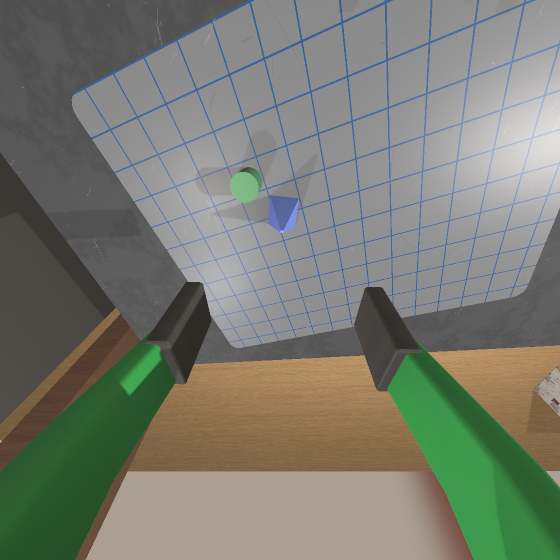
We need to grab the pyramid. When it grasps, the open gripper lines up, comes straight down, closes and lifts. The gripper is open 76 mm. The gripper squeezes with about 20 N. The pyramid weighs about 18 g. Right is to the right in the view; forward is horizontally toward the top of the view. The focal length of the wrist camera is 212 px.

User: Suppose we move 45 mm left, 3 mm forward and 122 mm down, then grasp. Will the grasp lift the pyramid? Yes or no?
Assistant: No

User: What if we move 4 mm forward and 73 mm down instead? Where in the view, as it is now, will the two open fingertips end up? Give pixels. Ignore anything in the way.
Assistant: (235, 238) and (333, 240)

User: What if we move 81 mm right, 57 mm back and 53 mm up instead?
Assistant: (375, 481) and (549, 488)

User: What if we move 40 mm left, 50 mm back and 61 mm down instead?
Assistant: (195, 299) and (281, 302)

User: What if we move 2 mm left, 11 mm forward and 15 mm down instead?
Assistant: (208, 269) and (351, 273)

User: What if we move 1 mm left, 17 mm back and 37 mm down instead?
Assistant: (228, 286) and (337, 289)

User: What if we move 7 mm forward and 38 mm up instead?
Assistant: (170, 360) and (393, 367)

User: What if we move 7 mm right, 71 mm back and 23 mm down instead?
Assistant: (243, 352) and (340, 355)

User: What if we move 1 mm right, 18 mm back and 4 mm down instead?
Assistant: (218, 323) and (352, 327)
